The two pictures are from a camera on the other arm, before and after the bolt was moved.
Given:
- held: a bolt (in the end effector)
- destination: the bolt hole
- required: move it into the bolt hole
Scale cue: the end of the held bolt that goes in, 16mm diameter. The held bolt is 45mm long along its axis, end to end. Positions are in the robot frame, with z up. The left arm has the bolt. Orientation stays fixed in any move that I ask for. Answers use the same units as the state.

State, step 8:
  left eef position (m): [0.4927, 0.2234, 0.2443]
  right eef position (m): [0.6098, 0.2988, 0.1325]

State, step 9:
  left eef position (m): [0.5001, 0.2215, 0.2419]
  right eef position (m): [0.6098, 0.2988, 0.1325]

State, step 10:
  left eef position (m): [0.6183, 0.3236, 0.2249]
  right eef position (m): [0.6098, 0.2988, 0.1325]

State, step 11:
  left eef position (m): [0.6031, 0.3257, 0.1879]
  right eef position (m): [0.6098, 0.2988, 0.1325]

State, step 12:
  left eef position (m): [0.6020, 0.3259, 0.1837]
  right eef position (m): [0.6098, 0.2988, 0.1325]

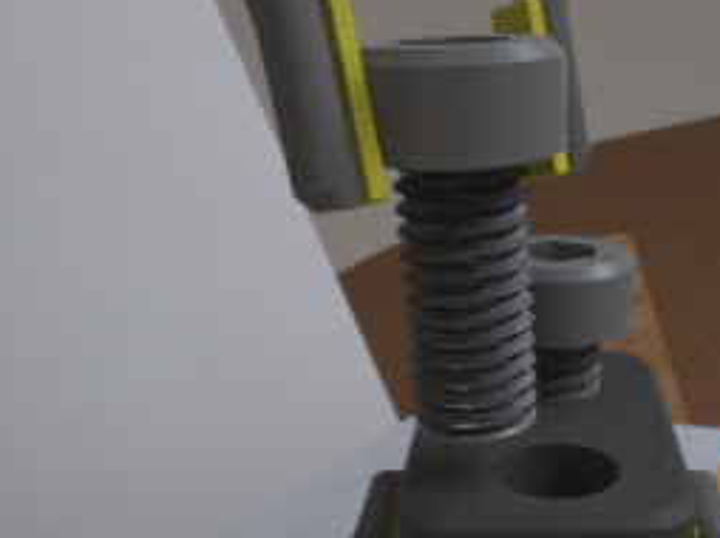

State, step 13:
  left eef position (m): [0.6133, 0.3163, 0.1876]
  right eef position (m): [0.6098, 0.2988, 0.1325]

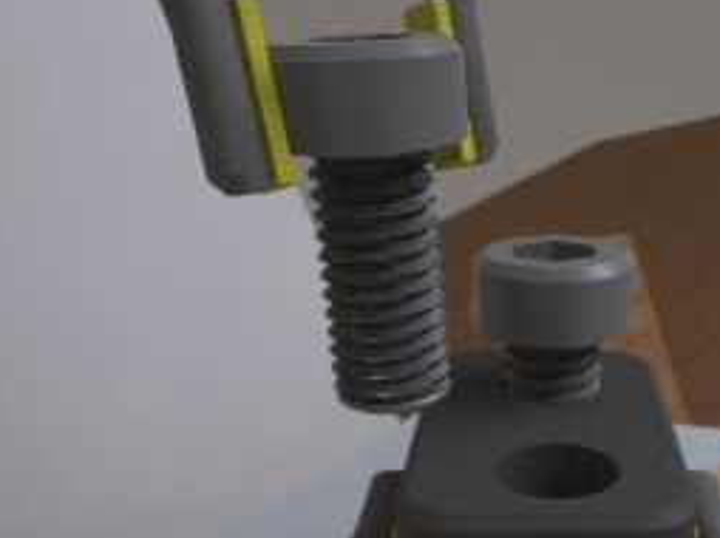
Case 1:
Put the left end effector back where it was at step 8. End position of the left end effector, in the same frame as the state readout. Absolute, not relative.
[0.4927, 0.2234, 0.2443]
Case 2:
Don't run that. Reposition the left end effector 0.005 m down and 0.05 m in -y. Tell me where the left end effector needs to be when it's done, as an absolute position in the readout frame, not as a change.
[0.6133, 0.2663, 0.1826]
